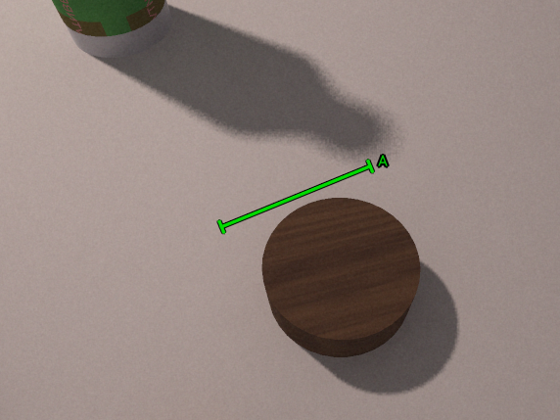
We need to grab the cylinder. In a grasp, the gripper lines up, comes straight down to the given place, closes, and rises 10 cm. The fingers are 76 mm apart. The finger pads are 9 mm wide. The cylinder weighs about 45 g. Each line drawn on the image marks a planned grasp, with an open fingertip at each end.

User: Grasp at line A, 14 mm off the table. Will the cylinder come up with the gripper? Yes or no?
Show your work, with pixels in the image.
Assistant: Open fingertips: (221, 226) and (370, 166)
Way in: clear.
Between the pads: nothing. They close 7 mm to the side of it.
Answer: No
